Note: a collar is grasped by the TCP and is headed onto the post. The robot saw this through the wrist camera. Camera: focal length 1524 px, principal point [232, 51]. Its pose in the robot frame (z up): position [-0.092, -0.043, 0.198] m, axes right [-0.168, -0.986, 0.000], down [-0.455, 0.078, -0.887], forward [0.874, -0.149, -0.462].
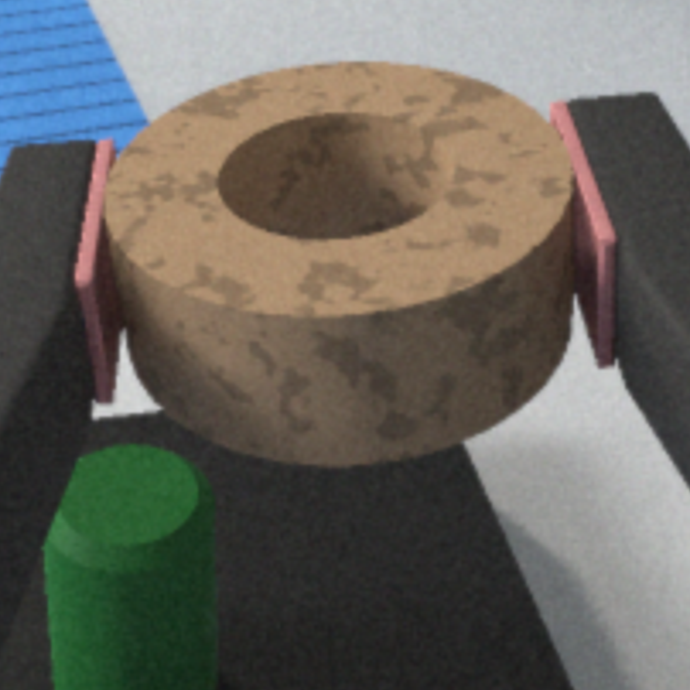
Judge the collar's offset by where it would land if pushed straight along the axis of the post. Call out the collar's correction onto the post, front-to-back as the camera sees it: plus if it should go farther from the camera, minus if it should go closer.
+5.2 mm
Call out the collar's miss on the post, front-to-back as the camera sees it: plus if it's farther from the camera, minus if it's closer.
-5.2 mm
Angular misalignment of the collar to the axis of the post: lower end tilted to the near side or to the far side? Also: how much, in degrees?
0.1 degrees to the near side
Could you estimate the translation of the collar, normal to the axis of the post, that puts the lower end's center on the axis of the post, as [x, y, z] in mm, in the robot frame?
[9.1, 22.7, 0.0]
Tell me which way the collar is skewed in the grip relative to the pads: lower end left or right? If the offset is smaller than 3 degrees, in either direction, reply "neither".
neither
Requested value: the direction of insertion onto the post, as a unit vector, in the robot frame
[0.00, 0.00, -1.00]
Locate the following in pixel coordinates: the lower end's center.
[346, 312]
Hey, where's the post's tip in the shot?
[127, 493]
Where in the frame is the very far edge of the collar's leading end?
[333, 192]
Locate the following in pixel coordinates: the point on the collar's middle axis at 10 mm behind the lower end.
[339, 232]
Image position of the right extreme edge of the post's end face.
[197, 493]
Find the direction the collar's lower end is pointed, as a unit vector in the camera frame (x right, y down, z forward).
[0.10, 0.88, 0.46]
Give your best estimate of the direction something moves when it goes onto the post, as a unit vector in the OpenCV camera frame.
[0.00, 0.89, 0.46]
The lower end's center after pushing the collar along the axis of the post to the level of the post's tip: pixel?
[337, 525]
